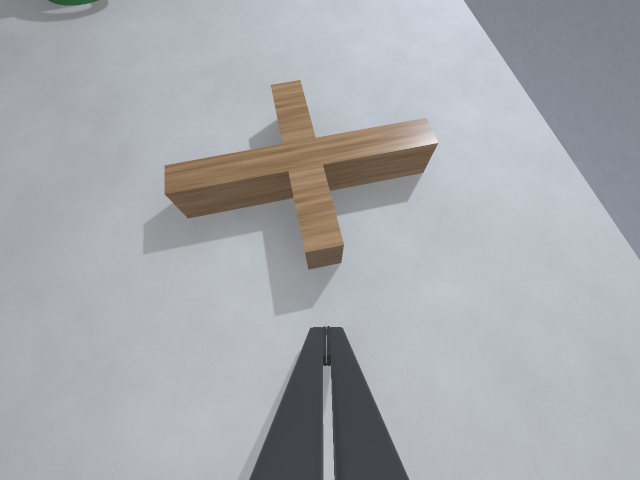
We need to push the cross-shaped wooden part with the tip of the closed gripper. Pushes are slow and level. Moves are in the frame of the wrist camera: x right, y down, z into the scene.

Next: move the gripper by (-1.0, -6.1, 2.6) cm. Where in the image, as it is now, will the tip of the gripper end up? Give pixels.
(307, 212)

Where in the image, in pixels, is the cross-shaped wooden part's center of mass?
(304, 169)

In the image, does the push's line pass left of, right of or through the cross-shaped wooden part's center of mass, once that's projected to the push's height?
Through it

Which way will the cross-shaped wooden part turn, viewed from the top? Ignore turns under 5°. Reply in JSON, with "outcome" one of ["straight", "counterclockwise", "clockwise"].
{"outcome": "straight"}
